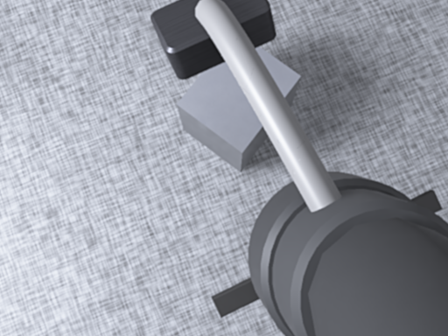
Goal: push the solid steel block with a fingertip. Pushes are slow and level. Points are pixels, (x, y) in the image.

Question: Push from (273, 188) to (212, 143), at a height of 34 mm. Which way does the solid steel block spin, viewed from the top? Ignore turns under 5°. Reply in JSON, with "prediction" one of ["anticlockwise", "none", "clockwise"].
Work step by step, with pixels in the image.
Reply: In the image, it goes mostly left.
The center of mass is at (238, 104).
The push's line passes below the center of mass.
Pushing left, below the center of mass, turns it clockwise.
Answer: {"prediction": "clockwise"}
